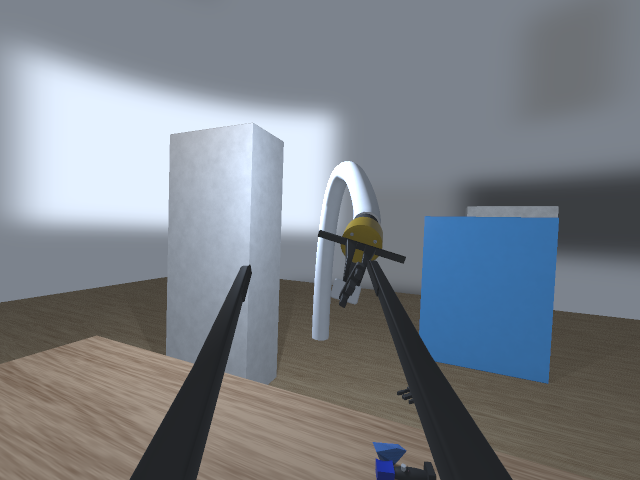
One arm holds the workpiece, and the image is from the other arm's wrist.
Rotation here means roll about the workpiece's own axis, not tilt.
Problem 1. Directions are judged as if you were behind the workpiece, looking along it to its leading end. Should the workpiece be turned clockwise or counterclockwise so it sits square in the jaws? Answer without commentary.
clockwise
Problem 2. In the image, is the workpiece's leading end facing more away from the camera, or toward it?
toward
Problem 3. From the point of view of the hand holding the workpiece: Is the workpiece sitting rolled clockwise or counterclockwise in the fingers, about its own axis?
counterclockwise
